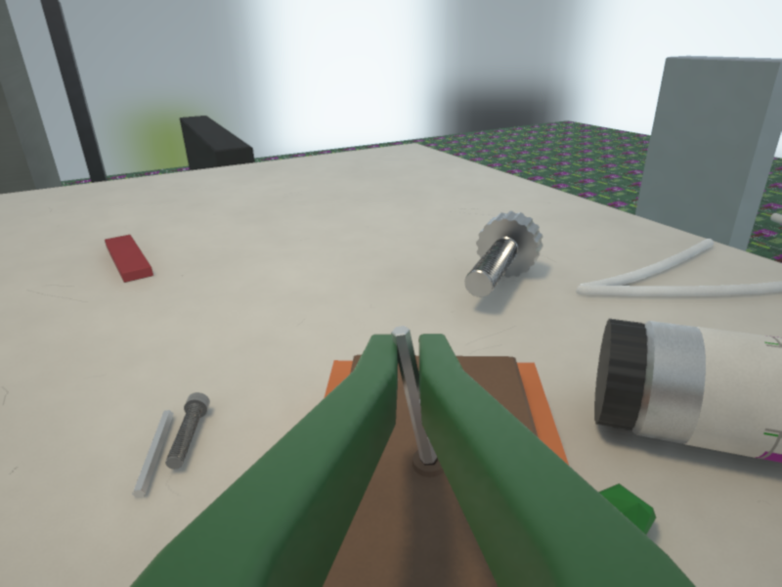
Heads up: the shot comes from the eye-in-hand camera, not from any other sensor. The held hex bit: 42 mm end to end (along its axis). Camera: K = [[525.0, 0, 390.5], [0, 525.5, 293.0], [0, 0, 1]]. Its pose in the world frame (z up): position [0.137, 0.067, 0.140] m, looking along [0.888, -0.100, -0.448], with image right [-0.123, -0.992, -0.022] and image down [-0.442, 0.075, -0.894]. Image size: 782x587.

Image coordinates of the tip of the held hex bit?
(428, 458)
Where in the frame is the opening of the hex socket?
(429, 458)
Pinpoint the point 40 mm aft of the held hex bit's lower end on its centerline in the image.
(401, 337)
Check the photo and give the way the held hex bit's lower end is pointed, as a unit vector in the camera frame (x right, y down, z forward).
[0.20, 0.88, 0.44]
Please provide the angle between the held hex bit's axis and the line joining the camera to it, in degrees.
46 degrees
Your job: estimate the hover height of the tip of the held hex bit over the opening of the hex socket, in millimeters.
2 mm
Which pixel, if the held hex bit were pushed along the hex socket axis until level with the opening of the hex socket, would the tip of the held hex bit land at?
(428, 464)
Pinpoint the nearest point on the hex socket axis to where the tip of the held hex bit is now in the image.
(429, 452)
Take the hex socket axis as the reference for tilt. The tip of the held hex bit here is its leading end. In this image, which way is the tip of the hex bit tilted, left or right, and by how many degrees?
Right, 10 degrees
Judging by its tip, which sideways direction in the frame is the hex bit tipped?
Right
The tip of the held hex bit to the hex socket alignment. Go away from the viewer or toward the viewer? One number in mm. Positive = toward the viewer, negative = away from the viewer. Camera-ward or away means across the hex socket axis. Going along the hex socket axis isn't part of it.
-2
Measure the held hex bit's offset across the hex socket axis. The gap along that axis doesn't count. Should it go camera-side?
No.
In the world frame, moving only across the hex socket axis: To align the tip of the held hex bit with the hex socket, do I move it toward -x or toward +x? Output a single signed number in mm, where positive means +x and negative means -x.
+2
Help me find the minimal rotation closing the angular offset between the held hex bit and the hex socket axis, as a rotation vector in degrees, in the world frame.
[10, -1, 0]
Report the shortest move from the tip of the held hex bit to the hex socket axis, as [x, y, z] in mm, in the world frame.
[2.2, -0.6, 0.0]
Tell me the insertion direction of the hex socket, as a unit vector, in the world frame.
[0.00, 0.00, -1.00]
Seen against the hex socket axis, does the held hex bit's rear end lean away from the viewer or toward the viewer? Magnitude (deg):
Toward, 1 degree
